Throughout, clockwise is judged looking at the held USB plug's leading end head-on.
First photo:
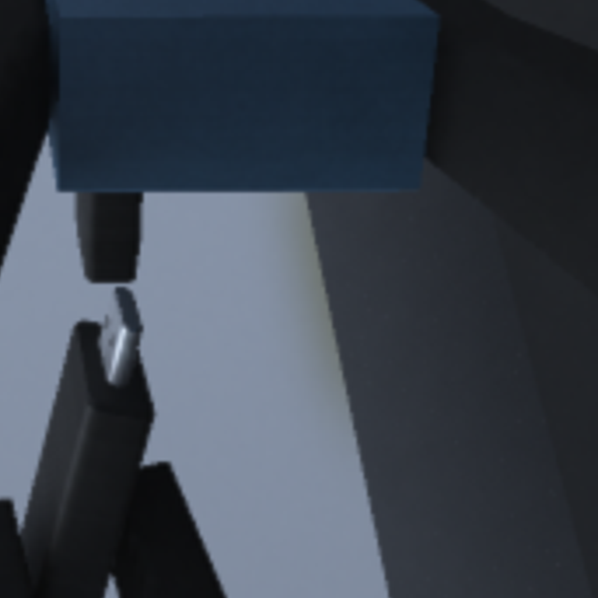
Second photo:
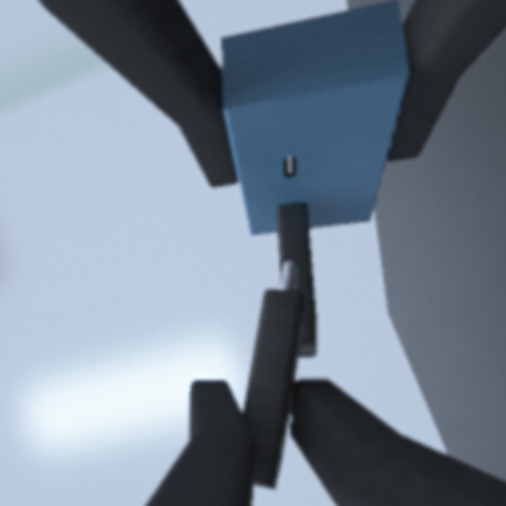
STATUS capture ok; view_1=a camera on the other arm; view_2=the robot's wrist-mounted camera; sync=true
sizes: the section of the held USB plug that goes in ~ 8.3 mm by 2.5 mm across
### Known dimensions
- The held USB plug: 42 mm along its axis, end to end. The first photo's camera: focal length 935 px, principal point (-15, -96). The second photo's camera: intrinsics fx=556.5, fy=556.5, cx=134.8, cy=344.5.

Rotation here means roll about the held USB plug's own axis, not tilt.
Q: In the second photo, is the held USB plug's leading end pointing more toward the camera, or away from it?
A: Away
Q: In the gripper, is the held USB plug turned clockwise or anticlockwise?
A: Clockwise
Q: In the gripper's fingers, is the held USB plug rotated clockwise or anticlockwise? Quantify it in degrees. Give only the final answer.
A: 15° clockwise
